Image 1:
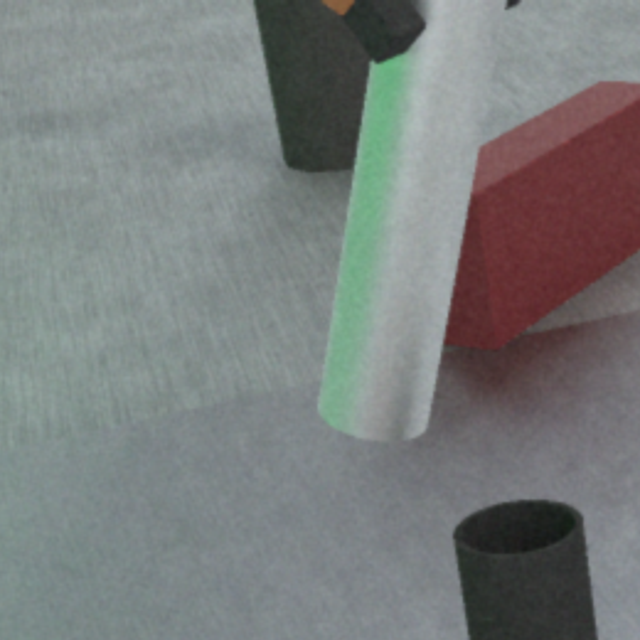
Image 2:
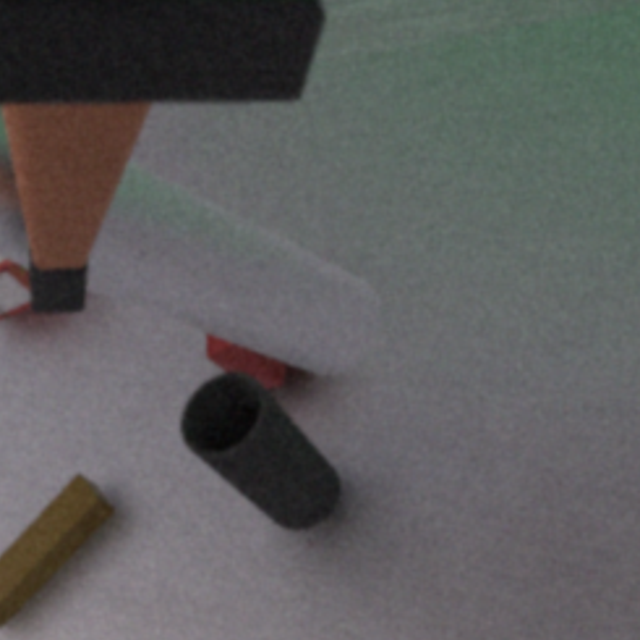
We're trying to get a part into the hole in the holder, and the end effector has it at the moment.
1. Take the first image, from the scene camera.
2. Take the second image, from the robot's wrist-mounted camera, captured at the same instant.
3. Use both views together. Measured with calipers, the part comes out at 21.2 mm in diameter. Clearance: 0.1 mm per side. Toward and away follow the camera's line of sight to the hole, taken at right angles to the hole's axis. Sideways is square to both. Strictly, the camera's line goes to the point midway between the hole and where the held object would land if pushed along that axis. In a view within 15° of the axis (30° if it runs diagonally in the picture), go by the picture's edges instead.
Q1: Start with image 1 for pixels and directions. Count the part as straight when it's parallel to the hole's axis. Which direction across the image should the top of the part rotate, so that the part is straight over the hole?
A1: Left
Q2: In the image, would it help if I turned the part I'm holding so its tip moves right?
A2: Yes
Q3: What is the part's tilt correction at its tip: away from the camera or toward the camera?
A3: The tip needs 6° toward the camera.
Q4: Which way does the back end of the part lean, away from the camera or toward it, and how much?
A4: Toward the camera, 6 degrees.
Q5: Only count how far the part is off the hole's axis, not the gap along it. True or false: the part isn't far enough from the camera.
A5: False
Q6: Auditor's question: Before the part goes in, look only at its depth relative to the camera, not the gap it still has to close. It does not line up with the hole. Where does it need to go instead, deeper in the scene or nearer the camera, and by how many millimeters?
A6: Nearer the camera, 27 mm
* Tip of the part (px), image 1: (373, 414)
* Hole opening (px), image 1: (518, 527)
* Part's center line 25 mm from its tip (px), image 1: (393, 296)
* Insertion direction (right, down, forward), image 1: [0.09, 0.88, 0.46]
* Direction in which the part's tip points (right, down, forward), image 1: [-0.22, 0.84, 0.50]
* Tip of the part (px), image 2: (337, 327)
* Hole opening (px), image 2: (221, 414)
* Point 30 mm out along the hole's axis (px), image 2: (165, 358)
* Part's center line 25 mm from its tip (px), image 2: (268, 297)
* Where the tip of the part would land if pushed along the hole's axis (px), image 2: (359, 361)
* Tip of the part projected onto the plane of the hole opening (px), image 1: (385, 488)
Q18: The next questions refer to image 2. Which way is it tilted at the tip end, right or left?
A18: right
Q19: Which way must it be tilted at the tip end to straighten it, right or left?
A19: left
